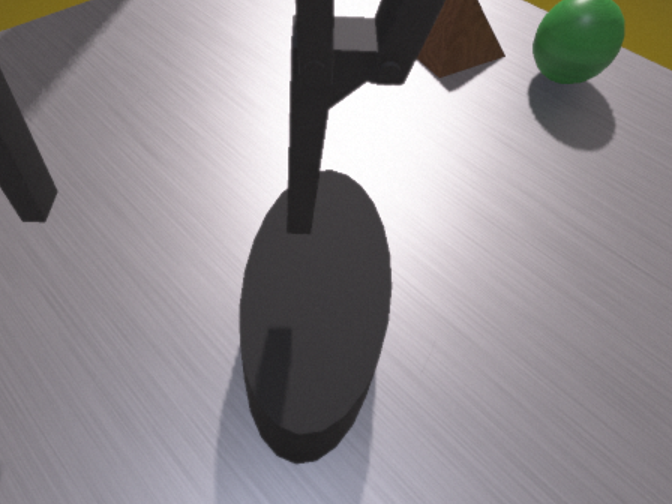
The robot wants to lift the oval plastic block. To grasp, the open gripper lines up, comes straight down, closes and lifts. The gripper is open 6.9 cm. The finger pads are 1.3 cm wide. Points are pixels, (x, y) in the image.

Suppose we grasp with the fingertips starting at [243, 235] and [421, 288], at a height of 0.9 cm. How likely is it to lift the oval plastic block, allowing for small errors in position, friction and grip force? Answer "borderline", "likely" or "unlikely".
likely
